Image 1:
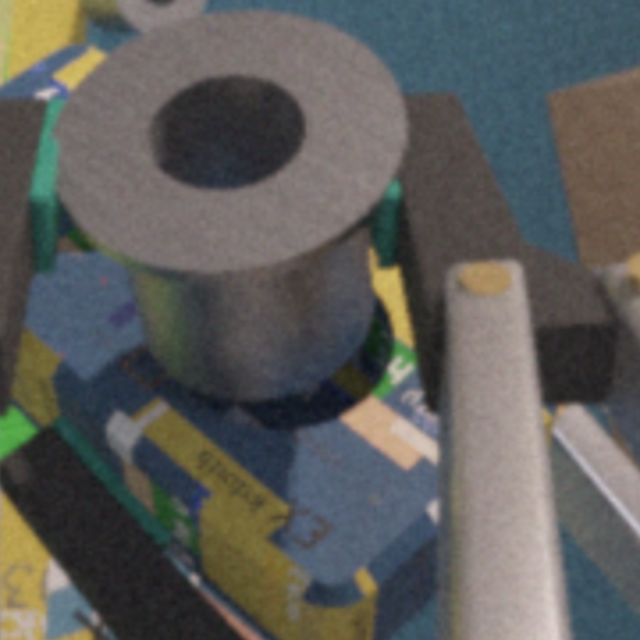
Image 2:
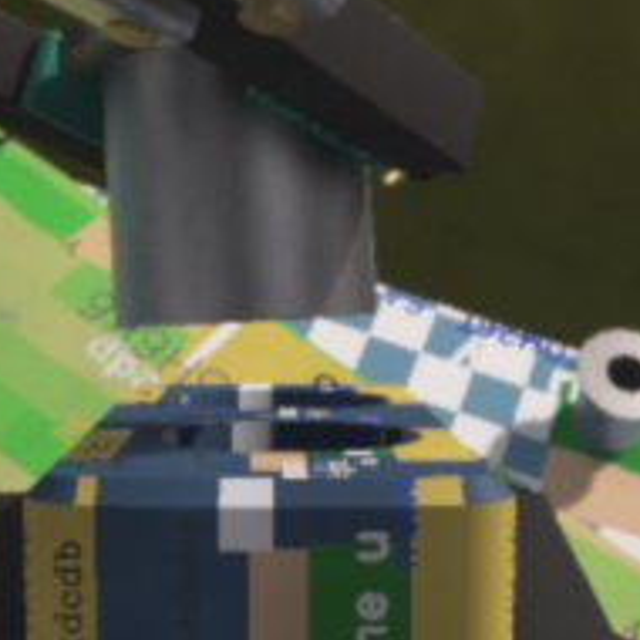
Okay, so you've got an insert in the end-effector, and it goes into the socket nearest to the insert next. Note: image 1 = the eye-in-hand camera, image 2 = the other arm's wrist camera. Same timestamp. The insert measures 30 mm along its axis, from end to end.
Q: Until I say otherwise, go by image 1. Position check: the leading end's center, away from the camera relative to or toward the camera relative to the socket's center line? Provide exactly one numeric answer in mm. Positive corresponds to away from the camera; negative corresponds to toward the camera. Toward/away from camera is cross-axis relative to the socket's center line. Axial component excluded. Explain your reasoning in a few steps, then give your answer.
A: Image 1: leading end at (256, 303), socket at (282, 337)
Image 2: leading end at (246, 321), socket at (290, 435)
Let g be the gap along the axis, d the offset away from image 1's camera, and s the offset to the right in image 1
s ≈ -3.0 mm
In image 1 it looks 4.1 mm out along the axis: 0.58 g + 0.81 d + 0.01 s = 4.1
In image 2 it looks 11.9 mm out along the axis: 0.99 g + 0.09 d - 0.08 s = 11.9
Solving: g = 12.1 mm, d = -3.6 mm
Answer: -3.6
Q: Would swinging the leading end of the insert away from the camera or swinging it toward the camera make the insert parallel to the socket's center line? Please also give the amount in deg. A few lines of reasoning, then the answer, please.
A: If it were straight, the insert would be seen about 37° from end-on
It's seen about 37° from end-on
Its rear end leans 37 - 37 = 0°
Answer: 0 deg
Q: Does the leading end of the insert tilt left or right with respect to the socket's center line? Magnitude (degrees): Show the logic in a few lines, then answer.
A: Leading end at (256, 303)
20 mm back along its center line: (237, 193)
If it were straight, that would be at (252, 192)
The difference has a component of 14.9 px left
At about 9.28 px/mm, that's 14.9 / 9.28 = 1.6 mm
Its rear end leans asin(1.6 / 20) = 5° that way, so its leading end points right
Answer: Right, 5 deg
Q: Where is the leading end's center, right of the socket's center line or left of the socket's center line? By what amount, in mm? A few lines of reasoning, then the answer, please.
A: Leading end at (256, 303), socket at (282, 337)
Gap along the axis ≈ 12.1 mm
Pushed straight in, it lands at (259, 361)
Its miss has a component of 24.5 px left
Scale that way ≈ 8.11 px/mm
Offset = 24.5 / 8.11 = 3.0 mm
Answer: Left, 3.0 mm
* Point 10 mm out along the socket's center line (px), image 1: (281, 289)
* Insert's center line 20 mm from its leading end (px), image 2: (235, 132)
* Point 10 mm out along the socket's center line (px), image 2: (290, 341)
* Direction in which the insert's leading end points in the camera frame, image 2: [0.06, 0.99, -0.09]
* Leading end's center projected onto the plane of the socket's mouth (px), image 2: (246, 436)
